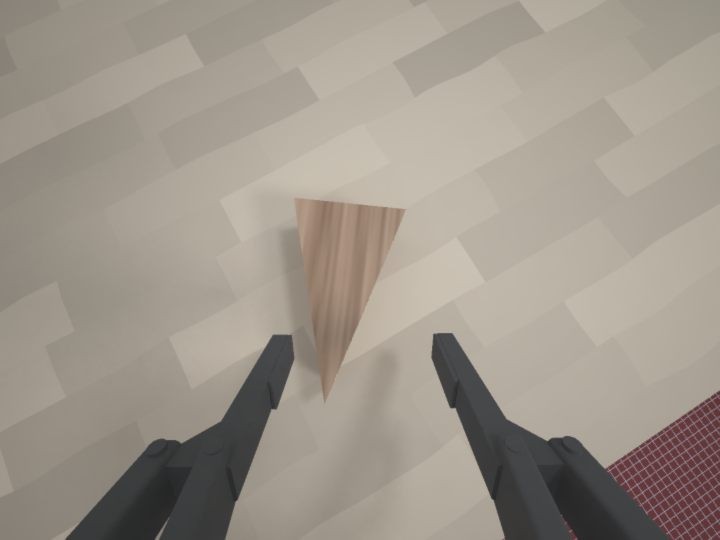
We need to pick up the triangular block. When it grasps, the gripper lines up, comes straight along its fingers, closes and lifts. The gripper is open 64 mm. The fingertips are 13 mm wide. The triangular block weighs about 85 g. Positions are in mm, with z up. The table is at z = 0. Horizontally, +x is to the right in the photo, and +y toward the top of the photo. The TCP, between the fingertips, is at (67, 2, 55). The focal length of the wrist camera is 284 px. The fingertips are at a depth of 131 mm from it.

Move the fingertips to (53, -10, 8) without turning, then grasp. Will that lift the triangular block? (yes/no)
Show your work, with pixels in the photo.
Open fingertips: (287, 359) and (391, 359)
Their height above the table: 8 mm
Way in: clear.
The fingers overlap it by 39 mm from their tips.
Width at the pads: 12 mm
Once gripped, the pads press on it about 15° from head-on.
Weight: about 85 g
Center of mass: (344, 272)
The pads can hold that.
Answer: yes

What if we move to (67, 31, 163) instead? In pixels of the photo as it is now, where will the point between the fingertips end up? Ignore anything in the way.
(363, 151)

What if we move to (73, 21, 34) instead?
(373, 307)

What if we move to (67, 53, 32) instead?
(362, 250)

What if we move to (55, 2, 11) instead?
(343, 339)

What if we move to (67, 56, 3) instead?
(362, 256)

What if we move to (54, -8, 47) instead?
(334, 366)

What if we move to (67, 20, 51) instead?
(362, 306)
